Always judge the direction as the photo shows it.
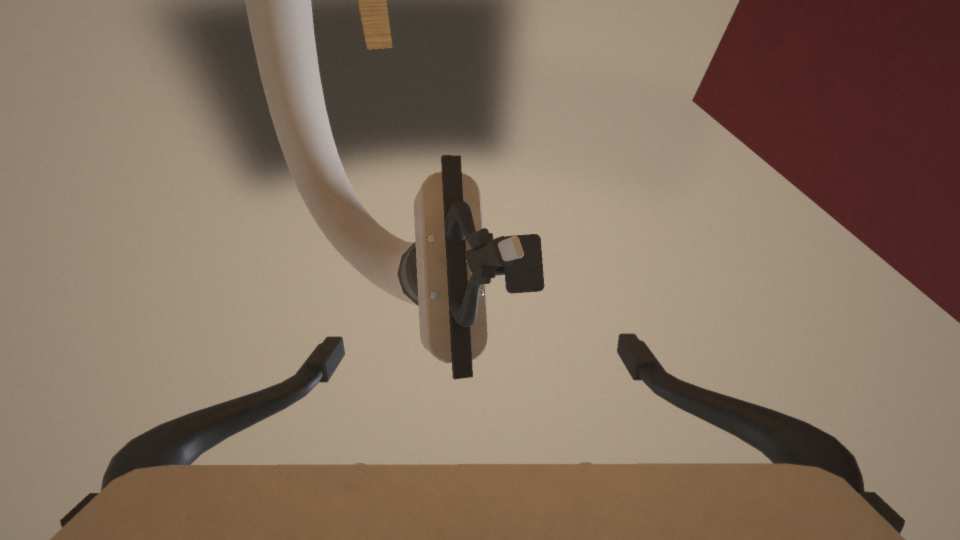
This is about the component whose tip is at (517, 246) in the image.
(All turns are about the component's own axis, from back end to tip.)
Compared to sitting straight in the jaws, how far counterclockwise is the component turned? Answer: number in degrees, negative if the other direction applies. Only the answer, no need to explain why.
+16
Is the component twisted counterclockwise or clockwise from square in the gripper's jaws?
Counterclockwise
